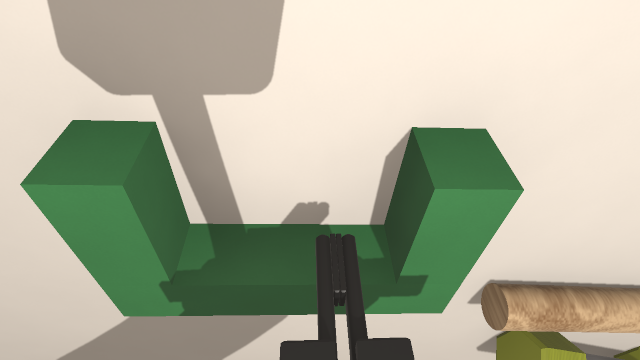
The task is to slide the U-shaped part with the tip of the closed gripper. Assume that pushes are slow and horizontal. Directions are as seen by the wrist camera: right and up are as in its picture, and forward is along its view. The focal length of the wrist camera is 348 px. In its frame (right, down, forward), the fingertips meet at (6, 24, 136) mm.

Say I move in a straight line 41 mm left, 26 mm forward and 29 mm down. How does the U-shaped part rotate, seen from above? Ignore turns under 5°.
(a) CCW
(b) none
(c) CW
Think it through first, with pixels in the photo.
The push goes from (334, 241) to (244, 292).
In the photo, it goes mostly left.
The center of mass is at (287, 246). Projected to the push's height, it's at (286, 269).
The push's line passes through the center of mass.
Pushing left, through the center of mass, slides it with almost no turn.
Answer: b

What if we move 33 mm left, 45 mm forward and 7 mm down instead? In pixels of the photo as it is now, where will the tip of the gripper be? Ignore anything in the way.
(268, 239)

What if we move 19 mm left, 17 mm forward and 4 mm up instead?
(289, 225)
